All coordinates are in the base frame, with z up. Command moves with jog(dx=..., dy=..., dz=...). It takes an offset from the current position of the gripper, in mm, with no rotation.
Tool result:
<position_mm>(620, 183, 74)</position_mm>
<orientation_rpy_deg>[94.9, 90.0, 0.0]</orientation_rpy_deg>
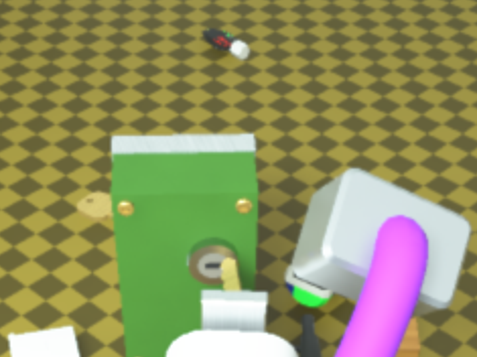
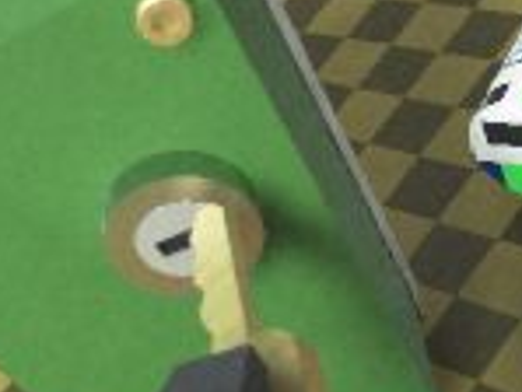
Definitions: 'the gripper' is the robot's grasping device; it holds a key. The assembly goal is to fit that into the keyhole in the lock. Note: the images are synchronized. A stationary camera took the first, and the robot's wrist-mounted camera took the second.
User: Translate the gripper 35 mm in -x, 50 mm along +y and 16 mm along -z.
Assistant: jog(dx=-35, dy=50, dz=-16)
